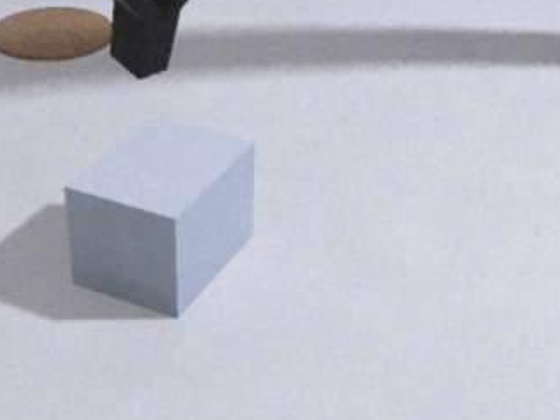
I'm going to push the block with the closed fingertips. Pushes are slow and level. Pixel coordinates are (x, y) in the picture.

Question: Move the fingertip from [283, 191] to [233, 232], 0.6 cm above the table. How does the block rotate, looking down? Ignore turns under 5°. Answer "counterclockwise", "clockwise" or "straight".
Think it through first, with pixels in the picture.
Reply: In the picture, it goes mostly left.
The center of mass is at [164, 212]. Projected to the push's height, it's at [165, 249].
The push's line passes below the center of mass.
Pushing left, below the center of mass, turns it clockwise.
Answer: clockwise
